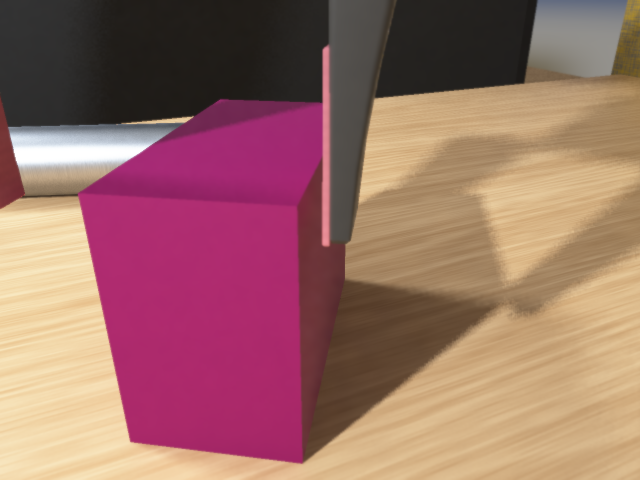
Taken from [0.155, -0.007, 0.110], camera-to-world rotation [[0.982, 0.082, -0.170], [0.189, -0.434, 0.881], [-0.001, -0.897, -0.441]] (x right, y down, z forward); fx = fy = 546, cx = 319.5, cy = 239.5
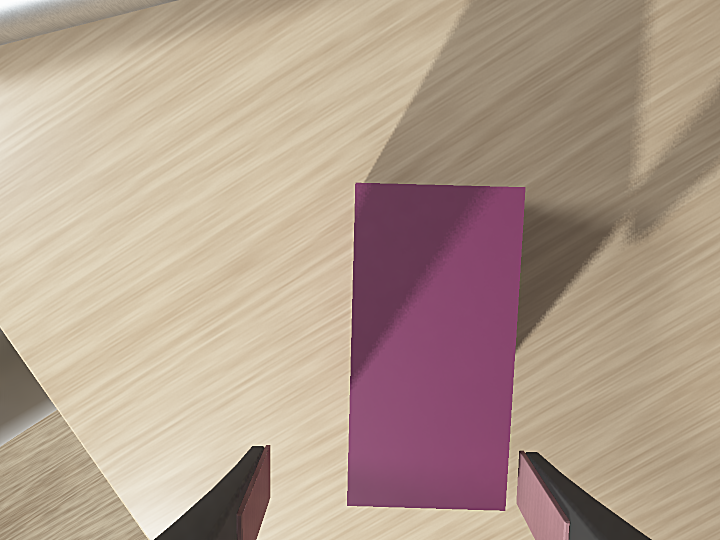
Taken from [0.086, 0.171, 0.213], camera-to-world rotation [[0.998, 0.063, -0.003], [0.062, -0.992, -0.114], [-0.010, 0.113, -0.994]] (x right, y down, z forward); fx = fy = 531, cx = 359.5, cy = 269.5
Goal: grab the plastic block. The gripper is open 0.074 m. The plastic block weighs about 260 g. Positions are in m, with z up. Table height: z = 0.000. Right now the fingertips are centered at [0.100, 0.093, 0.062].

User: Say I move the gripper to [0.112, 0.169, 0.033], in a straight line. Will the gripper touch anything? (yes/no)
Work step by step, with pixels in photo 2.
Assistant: Path of the gripper's tip: [393, 473] to [442, 219]
Height above the table: 0.062 m to 0.033 m
Nothing is in the way.
Answer: no
